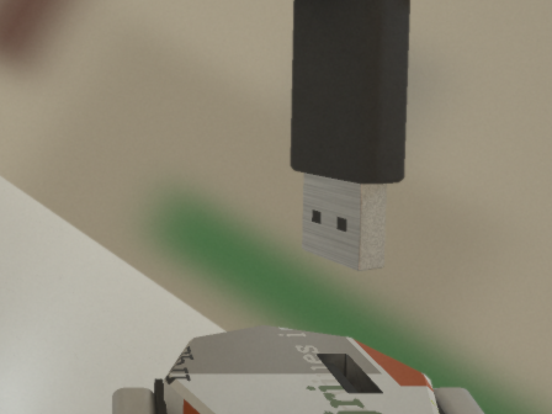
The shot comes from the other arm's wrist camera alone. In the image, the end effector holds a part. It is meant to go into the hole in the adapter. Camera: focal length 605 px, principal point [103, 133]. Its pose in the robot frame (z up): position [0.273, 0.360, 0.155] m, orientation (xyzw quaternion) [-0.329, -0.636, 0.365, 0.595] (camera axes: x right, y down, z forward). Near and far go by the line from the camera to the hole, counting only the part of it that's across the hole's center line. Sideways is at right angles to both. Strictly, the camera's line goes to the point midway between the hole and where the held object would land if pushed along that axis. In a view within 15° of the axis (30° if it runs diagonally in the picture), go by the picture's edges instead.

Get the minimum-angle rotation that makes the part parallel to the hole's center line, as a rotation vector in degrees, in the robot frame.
[0, 0, 0]
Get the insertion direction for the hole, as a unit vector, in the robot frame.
[-0.08, 0.51, -0.86]
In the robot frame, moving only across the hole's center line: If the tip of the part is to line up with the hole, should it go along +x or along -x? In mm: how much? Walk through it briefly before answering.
Move right ≈ 1.3 mm, along [0.31, 0.83, 0.47]
Move farther from the camera ≈ -0.9 mm, along [-0.95, 0.22, 0.23]
x: 1.3 × 0.31 + -0.9 × -0.95 = 1.3 mm
Answer: 1.3 mm +x
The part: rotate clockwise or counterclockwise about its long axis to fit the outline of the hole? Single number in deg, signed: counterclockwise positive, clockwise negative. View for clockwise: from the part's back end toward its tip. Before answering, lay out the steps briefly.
Across its tip, its midline runs from [327, 260] to [353, 257]
Matched to the hole, that would run from [325, 258] to [356, 258]
So it's rolled about 19° counterclockwise
Answer: -19
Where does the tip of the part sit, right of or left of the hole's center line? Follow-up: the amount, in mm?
1.3 mm left
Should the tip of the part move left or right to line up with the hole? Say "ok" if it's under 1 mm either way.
right
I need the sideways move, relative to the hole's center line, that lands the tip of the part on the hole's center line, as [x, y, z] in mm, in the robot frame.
[1.3, 0.9, 0.4]
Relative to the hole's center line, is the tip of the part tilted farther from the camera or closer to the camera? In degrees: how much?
0°
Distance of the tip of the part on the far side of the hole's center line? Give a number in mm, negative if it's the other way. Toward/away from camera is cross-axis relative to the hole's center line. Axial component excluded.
0.9
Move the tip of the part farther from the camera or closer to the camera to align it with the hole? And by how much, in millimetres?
0.9 mm closer
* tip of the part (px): [340, 258]
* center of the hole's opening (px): [347, 372]
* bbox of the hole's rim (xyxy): [315, 353, 384, 393]
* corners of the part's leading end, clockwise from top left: [301, 249], [325, 247], [385, 268], [358, 271]
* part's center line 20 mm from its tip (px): [344, 119]
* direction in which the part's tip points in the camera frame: [0.00, 1.00, 0.07]
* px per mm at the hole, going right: 7.6
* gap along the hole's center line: 16.1 mm
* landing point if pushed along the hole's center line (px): [337, 367]
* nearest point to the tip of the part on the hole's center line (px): [350, 261]
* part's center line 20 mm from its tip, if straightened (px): [344, 119]
